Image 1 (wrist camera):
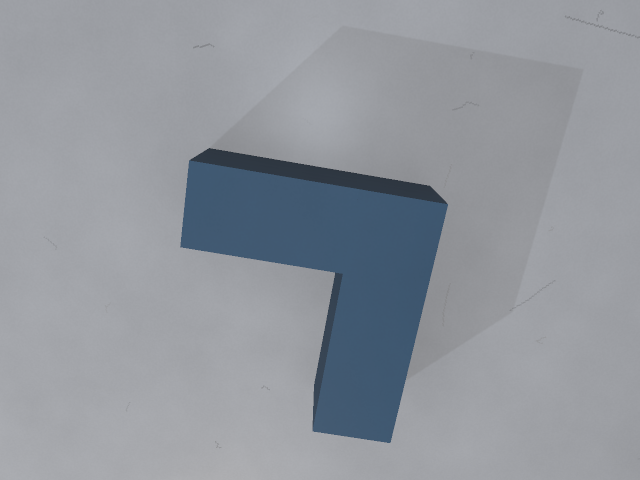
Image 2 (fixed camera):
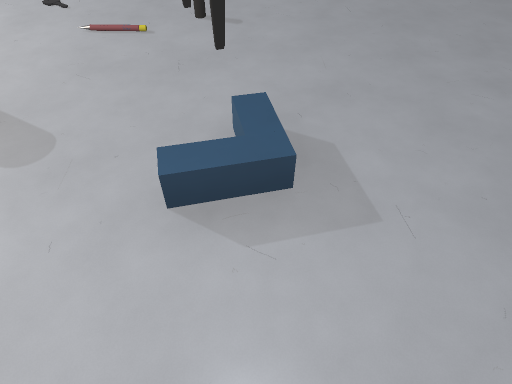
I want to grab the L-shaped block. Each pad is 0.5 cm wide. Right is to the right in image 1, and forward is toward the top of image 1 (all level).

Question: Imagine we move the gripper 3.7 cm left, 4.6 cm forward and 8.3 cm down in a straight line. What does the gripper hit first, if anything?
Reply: The L-shaped block
